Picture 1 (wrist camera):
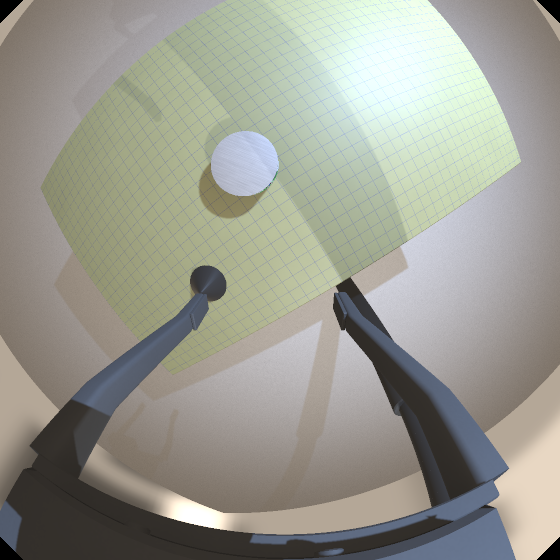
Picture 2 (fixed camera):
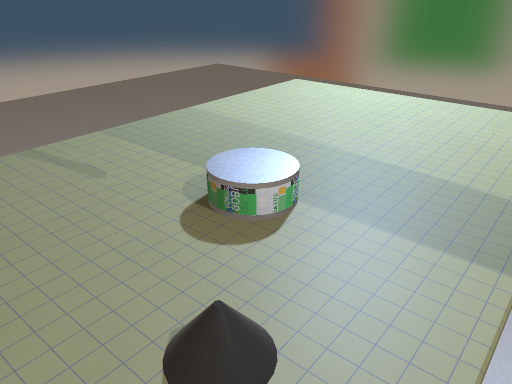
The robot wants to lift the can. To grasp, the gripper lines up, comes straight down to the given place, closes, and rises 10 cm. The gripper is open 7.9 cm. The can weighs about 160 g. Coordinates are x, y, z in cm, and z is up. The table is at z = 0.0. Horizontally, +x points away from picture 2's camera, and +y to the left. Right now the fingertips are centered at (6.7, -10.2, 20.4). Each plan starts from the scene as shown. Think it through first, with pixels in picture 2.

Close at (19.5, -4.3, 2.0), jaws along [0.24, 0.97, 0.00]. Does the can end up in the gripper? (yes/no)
Open fingertips: (225, 158) and (301, 165)
Their height above the table: 2.0 cm
Way in: clear.
The fingers overlap it by 1.5 cm from their tips.
They meet a corner or a slope.
That's too steep for friction to hold.
Answer: no

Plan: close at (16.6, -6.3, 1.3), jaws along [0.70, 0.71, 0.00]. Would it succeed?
Open fingertips: (255, 169) and (317, 193)
Their height above the table: 1.3 cm
Way in: a finger hits the can at (257, 148).
Answer: No.
